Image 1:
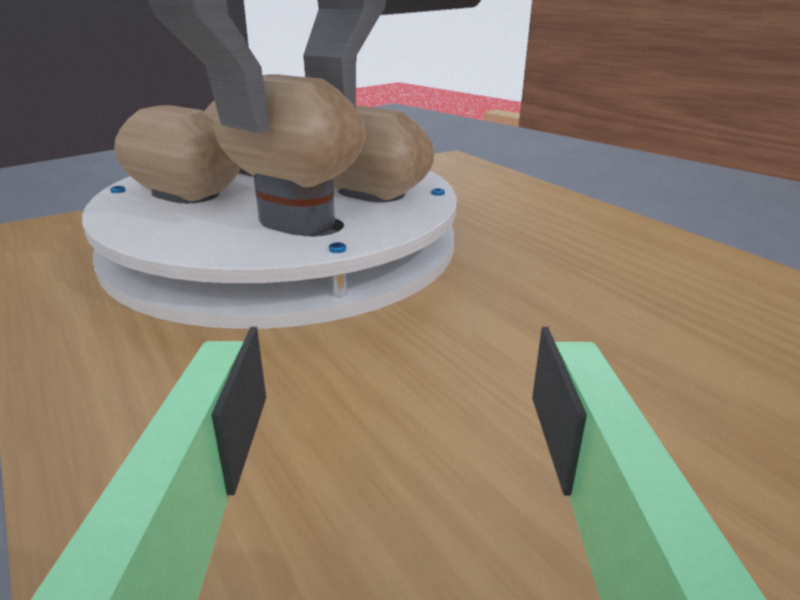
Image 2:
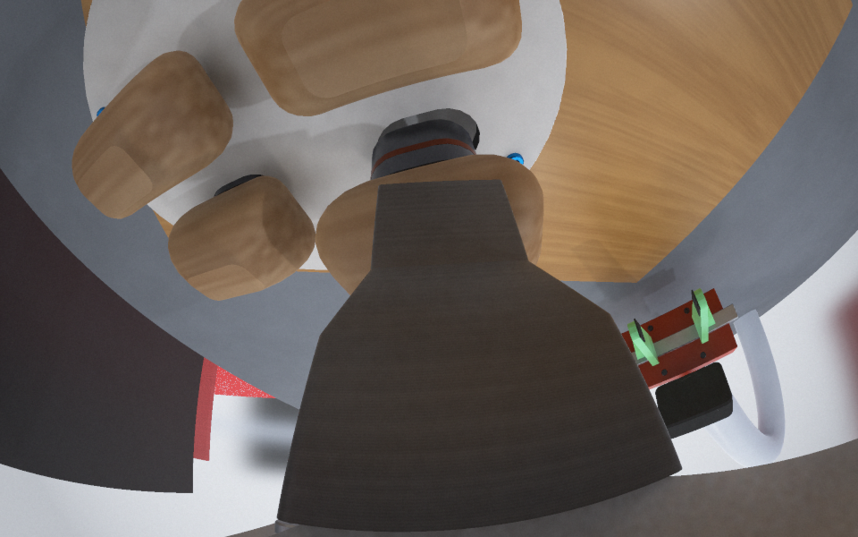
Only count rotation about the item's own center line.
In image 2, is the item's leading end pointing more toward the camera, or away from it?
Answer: Away
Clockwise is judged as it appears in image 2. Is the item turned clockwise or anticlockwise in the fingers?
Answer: Anticlockwise
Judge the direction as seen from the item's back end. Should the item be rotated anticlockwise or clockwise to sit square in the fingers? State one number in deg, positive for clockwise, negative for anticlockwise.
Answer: +12.7
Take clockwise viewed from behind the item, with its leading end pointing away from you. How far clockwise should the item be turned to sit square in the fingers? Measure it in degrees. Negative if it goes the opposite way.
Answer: +12.7
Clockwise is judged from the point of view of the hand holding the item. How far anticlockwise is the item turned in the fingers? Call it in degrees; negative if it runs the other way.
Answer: +12.7
